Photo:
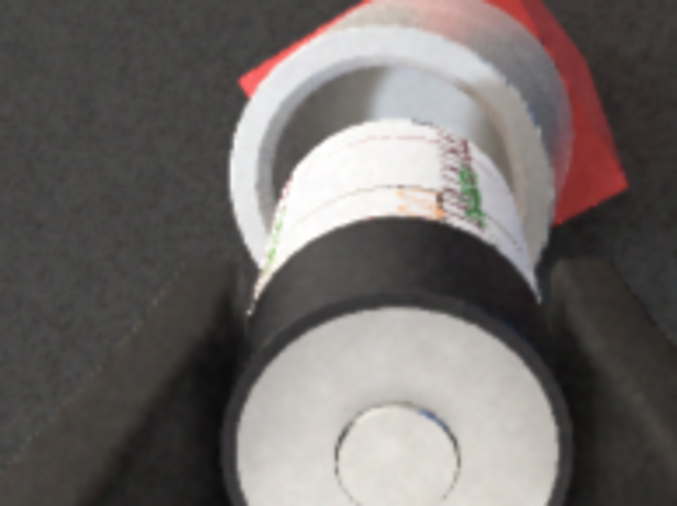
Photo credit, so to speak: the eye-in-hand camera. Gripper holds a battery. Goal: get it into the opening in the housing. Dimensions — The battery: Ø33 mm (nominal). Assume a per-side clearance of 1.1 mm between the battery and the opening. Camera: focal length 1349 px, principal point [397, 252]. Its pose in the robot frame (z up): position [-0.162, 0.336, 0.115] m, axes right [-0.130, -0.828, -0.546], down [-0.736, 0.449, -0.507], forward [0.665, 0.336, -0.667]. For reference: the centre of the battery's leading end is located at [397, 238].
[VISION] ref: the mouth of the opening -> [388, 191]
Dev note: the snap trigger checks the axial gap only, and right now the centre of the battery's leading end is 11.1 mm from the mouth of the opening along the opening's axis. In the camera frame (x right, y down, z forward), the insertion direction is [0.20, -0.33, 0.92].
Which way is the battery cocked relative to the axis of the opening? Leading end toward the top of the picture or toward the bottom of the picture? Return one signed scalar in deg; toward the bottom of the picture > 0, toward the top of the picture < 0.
-1

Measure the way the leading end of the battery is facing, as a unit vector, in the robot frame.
[0.88, 0.16, -0.45]

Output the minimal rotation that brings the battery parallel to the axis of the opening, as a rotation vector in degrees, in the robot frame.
[-5, 7, -8]

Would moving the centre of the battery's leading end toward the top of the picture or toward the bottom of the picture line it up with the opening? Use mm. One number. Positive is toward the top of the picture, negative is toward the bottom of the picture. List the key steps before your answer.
Leading end at [397, 238], opening at [388, 191]
Gap along the axis ≈ 11.1 mm
Pushed straight in, it lands at [412, 213]
Its miss has a component of 20.7 px toward the bottom of the picture
Scale that way ≈ 6.72 px/mm
Offset = 20.7 / 6.72 = 3.1 mm
Answer: 3.1

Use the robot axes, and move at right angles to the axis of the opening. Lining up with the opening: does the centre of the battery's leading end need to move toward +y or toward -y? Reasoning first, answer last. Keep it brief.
Move to the right ≈ -3.6 mm, along [-0.30, -0.84, -0.44]
Move toward the bottom of the picture ≈ -3.1 mm, along [-0.47, 0.54, -0.70]
y: -3.6 × -0.84 + -3.1 × 0.54 = 1.3 mm
Answer: +y
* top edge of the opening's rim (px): [387, 69]
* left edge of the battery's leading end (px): [275, 238]
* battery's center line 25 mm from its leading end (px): [397, 308]
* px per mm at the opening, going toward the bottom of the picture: 6.7
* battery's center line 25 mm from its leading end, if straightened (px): [354, 305]
